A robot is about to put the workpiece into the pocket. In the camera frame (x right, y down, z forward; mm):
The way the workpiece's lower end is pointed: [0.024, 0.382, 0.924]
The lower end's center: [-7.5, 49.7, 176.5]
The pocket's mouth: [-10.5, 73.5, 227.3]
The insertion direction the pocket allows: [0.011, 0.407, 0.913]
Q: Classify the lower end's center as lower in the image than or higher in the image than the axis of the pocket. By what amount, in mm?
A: 1.0 mm higher
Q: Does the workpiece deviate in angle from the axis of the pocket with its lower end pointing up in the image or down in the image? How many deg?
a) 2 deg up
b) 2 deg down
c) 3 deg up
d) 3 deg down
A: a
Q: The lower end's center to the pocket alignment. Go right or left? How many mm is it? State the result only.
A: 3.6 mm left
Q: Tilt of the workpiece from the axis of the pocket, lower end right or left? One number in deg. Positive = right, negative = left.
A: 1
